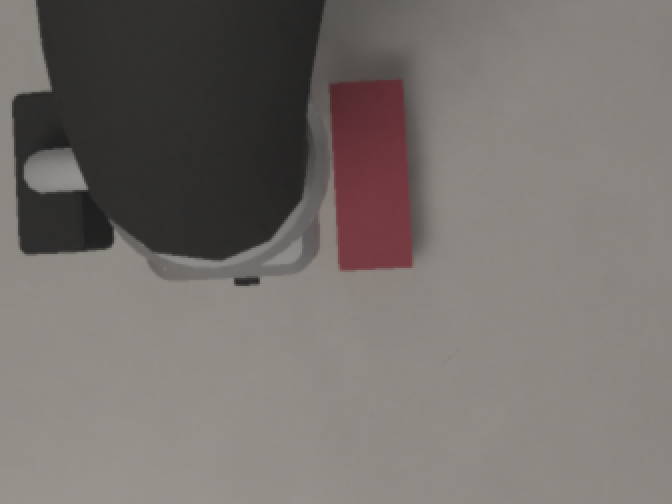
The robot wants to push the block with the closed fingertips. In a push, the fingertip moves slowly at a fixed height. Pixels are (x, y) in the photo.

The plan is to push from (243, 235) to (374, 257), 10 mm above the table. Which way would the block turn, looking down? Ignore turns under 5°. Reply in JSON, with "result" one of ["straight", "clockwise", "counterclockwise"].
{"result": "counterclockwise"}
